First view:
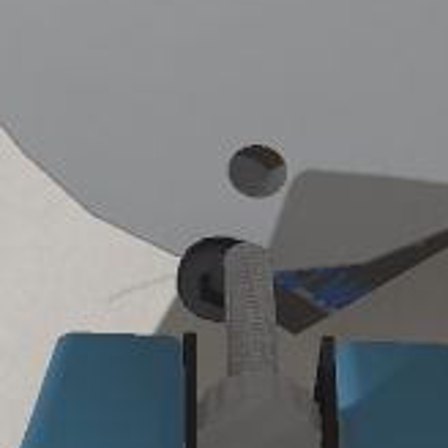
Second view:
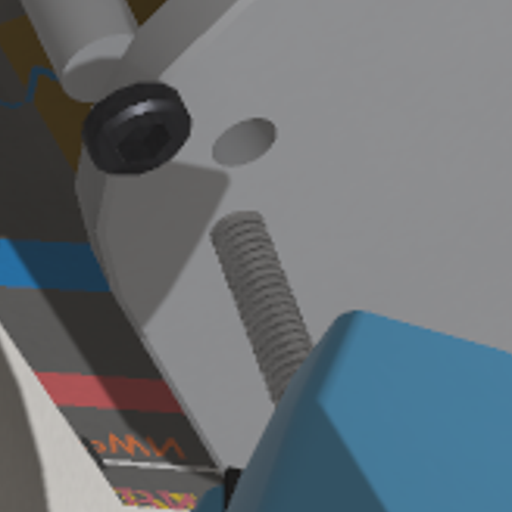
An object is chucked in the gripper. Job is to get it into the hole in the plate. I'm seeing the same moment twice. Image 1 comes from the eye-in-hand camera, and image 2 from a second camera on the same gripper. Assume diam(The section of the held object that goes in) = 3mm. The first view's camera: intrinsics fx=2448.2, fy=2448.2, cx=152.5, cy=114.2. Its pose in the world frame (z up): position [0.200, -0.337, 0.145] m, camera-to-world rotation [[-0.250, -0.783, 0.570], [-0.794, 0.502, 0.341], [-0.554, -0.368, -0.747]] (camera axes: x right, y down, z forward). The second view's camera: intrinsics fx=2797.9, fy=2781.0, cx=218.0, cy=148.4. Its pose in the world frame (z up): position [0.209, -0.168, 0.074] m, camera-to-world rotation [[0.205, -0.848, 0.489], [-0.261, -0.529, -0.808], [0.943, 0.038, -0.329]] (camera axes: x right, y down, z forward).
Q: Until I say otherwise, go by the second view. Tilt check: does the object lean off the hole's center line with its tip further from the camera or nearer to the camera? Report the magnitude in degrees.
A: 4° nearer

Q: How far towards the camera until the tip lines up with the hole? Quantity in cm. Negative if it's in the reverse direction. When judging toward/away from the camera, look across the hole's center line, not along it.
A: -0.2

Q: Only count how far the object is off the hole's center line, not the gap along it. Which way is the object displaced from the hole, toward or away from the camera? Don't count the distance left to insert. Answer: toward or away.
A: toward

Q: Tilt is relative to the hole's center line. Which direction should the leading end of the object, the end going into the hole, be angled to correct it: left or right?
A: left

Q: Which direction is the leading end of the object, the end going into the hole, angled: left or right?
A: right

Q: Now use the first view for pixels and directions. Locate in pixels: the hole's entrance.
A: (257, 171)

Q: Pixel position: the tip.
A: (247, 261)

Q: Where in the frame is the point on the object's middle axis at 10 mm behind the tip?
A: (252, 352)

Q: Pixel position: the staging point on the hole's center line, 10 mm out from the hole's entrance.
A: (245, 249)

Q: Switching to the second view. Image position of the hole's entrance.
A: (244, 142)

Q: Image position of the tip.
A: (235, 225)

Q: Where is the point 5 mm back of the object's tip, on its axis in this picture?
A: (266, 305)

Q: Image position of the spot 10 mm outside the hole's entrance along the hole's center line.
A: (317, 282)

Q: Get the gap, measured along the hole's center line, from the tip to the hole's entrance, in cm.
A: 0.6

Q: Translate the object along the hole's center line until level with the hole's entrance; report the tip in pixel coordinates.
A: (193, 143)

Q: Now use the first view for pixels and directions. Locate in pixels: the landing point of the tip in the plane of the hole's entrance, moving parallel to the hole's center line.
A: (254, 215)

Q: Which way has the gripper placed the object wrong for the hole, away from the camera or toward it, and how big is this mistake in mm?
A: Away from the camera, 3 mm.

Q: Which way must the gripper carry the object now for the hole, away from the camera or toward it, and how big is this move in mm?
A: Toward the camera, 3 mm.
